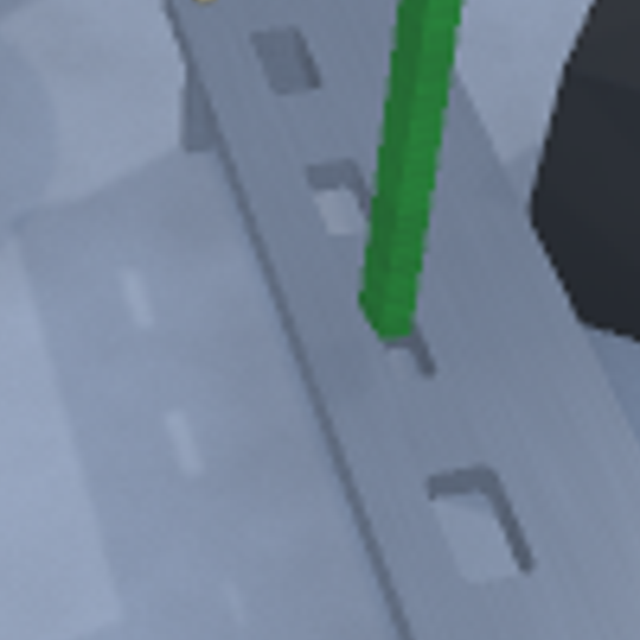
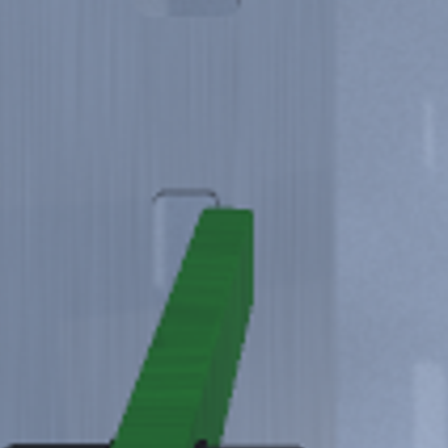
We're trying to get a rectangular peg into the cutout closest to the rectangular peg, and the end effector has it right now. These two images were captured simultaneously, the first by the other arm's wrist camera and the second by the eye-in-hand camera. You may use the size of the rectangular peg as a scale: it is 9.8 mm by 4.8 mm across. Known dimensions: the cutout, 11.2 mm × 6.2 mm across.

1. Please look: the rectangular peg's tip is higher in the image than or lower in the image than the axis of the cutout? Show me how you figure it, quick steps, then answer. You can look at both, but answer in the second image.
Bottom at (227, 258), cutout at (186, 246)
Gap along the axis ≈ 6.0 mm
Pushed straight in, it lands at (225, 261)
Its miss has a component of 15.2 px toward the bottom of the picture
Scale that way ≈ 10.16 px/mm
Offset = 15.2 / 10.16 = 1.5 mm
Answer: Lower
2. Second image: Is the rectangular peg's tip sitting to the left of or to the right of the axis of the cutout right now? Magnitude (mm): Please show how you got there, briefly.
Bottom at (227, 258), cutout at (186, 246)
Gap along the axis ≈ 6.0 mm
Pushed straight in, it lands at (225, 261)
Its miss has a component of 38.5 px to the right
Scale that way ≈ 10.3 px/mm
Offset = 38.5 / 10.3 = 3.7 mm
Answer: 3.7 mm right
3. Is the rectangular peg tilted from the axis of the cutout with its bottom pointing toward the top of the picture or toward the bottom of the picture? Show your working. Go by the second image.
Bottom at (227, 258)
50 mm back along its center line: (184, 403)
If it were straight, that would be at (249, 220)
The difference has a component of 181.6 px toward the bottom of the picture
At about 13.42 px/mm, that's 181.6 / 13.42 = 13.5 mm
Its back end leans asin(13.5 / 50) = 16° that way, so its bottom points toward the top of the picture
Answer: Up
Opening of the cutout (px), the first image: (407, 350)
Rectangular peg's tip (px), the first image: (384, 320)
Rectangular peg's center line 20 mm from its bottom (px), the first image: (402, 195)
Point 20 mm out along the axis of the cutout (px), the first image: (425, 255)
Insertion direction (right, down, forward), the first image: [0.00, 0.54, 0.84]
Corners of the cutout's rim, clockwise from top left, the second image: (154, 189), (218, 189), (218, 303), (154, 303)
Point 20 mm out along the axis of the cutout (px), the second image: (190, 232)
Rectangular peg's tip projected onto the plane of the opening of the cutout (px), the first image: (379, 347)
